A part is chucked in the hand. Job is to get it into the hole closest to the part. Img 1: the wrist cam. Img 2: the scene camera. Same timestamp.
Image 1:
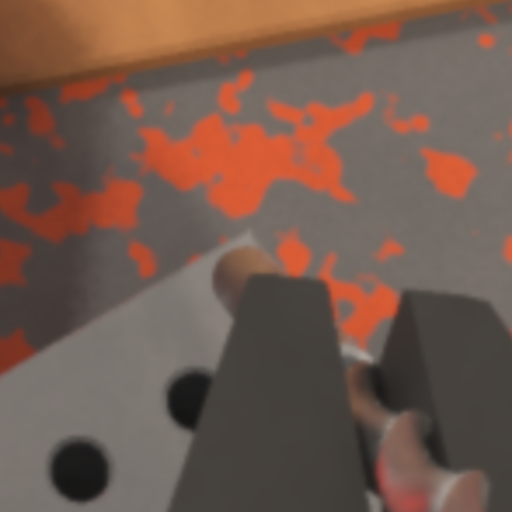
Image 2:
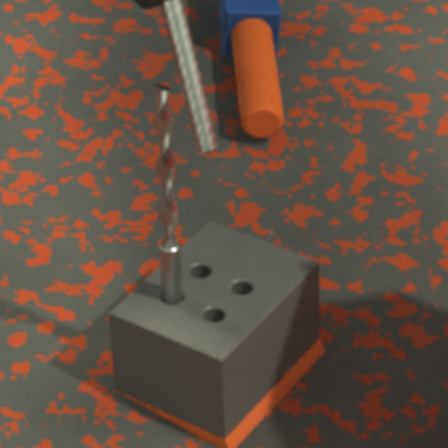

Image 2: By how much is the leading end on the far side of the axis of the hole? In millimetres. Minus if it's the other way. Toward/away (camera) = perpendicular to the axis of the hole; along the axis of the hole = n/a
0
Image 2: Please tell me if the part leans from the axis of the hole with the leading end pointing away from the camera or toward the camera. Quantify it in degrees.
Toward, 20 degrees
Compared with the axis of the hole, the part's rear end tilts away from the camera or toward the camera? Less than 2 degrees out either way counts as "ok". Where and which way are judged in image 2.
Away
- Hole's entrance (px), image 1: (196, 401)
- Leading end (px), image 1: (245, 279)
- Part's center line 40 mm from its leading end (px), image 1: (393, 448)
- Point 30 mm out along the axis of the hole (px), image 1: (233, 308)
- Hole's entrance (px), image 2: (214, 313)
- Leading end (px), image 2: (208, 150)
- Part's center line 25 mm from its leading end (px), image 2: (174, 16)
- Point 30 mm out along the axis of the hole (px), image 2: (209, 185)
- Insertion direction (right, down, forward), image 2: [0.06, 0.83, 0.55]
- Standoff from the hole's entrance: 38 mm
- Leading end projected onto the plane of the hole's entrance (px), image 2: (213, 313)
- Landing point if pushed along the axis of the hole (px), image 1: (197, 401)
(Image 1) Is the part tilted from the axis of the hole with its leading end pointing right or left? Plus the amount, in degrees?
Left, 2 degrees
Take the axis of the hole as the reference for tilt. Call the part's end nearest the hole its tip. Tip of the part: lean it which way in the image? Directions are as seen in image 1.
Right
